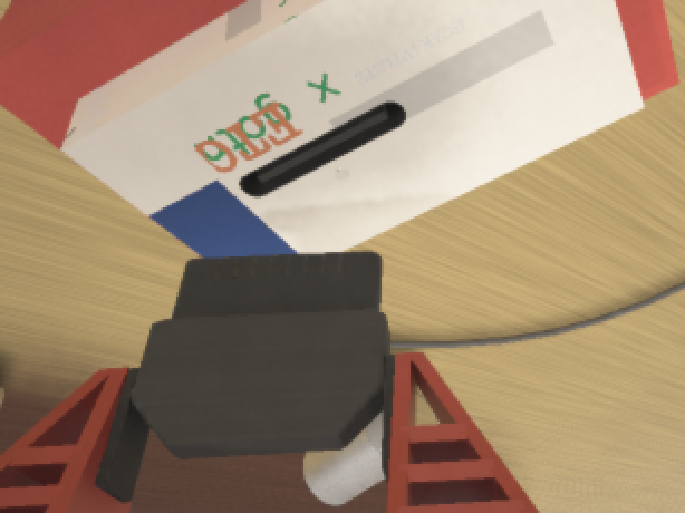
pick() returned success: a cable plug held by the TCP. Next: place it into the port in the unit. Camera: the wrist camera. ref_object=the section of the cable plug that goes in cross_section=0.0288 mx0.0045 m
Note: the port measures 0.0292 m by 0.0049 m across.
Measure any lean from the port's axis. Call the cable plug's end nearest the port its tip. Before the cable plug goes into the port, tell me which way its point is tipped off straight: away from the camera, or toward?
Toward
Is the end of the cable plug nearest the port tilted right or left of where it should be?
right
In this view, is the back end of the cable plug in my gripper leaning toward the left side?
Yes
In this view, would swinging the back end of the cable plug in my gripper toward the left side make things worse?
Yes
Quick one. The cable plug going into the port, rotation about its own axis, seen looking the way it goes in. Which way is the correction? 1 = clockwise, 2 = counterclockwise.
2
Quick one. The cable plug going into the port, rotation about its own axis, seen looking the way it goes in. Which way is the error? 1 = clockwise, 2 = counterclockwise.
1
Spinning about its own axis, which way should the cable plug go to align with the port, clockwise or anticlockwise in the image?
It should go anticlockwise.
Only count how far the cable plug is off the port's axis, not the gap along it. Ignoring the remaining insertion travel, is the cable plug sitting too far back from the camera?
Yes.
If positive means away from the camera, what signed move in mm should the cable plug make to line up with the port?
-9.9 mm
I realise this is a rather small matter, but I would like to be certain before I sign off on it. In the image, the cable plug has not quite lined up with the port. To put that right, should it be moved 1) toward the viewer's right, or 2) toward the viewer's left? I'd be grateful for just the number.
1
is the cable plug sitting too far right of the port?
no
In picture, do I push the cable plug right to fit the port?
Yes
